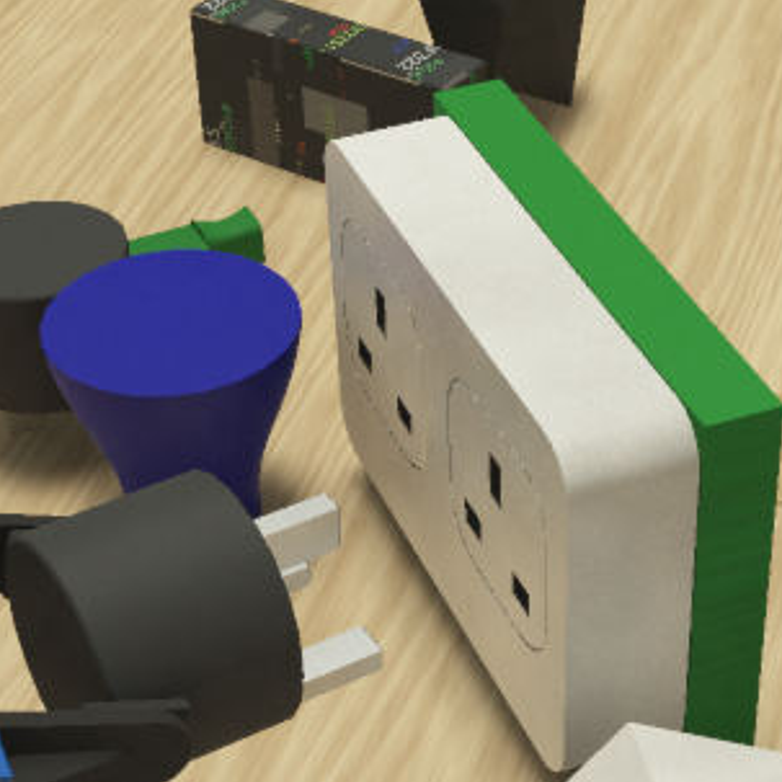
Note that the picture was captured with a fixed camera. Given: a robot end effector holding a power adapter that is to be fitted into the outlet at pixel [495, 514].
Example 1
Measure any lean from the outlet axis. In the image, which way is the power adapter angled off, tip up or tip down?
Tip up

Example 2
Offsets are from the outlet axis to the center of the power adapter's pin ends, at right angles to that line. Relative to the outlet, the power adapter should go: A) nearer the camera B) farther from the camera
B

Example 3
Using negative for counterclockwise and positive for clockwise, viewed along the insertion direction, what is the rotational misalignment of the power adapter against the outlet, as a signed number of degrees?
+2.5°

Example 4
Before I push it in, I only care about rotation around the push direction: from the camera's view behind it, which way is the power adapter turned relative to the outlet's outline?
Clockwise

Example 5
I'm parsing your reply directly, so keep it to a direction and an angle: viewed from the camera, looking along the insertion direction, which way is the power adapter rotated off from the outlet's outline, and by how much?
clockwise 2.5°

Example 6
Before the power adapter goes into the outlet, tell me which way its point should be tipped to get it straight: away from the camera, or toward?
Toward

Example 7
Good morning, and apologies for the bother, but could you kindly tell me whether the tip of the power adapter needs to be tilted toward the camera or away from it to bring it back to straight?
Toward

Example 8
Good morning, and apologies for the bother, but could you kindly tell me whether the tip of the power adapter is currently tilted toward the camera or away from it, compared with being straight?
Away
